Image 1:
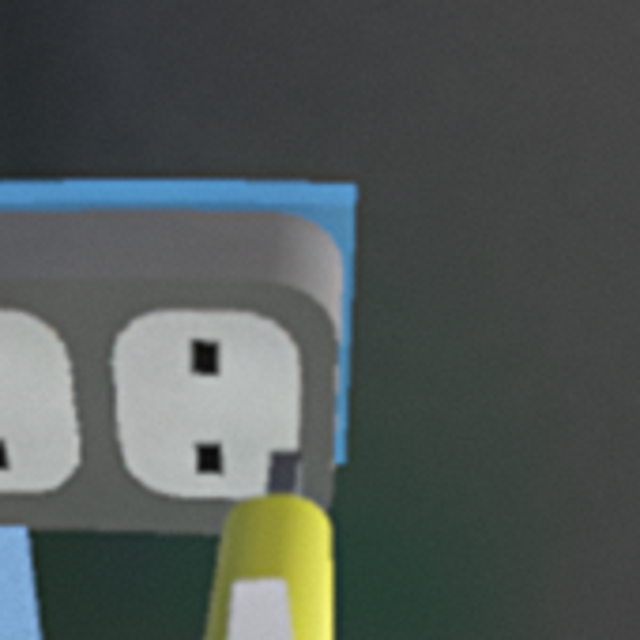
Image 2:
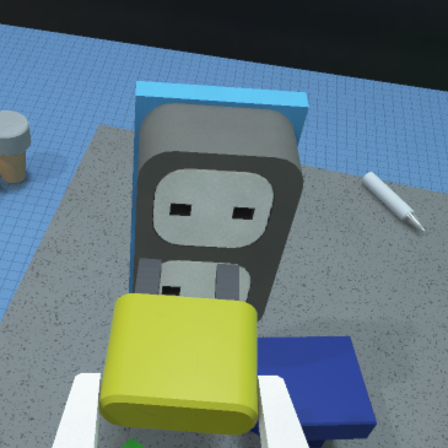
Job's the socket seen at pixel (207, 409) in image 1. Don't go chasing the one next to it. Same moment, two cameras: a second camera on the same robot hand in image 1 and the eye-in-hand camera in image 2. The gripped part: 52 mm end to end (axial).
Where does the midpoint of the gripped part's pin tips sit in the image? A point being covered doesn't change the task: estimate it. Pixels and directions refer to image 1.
x=289, y=530

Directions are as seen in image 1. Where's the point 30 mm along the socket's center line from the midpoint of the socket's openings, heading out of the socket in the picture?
x=187, y=517

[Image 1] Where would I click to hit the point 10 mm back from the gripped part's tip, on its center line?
x=284, y=573

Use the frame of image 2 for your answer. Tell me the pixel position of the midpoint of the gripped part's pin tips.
x=189, y=265

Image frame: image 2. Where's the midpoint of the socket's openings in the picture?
x=212, y=211

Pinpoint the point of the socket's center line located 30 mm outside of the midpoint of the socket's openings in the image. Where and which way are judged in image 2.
x=215, y=273

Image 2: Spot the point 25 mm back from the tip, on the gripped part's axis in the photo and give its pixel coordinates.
x=183, y=332

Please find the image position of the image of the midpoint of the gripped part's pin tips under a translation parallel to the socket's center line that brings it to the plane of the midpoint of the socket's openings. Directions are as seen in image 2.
x=186, y=167

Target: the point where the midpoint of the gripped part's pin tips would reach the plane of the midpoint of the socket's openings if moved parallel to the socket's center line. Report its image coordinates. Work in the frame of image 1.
x=304, y=363

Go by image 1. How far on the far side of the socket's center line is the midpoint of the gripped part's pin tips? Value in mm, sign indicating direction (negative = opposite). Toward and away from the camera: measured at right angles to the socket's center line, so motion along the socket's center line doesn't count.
-12.7

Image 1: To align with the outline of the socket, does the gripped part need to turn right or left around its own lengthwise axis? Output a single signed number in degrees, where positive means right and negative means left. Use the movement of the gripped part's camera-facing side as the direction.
3

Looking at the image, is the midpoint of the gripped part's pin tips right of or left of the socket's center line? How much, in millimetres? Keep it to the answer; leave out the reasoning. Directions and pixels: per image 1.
15.5 mm right

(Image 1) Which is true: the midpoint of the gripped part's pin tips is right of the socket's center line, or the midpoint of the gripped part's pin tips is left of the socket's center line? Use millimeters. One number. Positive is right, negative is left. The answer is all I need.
15.5

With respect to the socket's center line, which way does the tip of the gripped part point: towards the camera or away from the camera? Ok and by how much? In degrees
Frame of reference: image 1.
4° away

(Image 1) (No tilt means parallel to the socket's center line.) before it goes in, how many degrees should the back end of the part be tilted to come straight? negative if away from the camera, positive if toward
-4°

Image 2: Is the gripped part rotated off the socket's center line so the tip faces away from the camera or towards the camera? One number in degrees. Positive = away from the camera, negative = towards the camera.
1
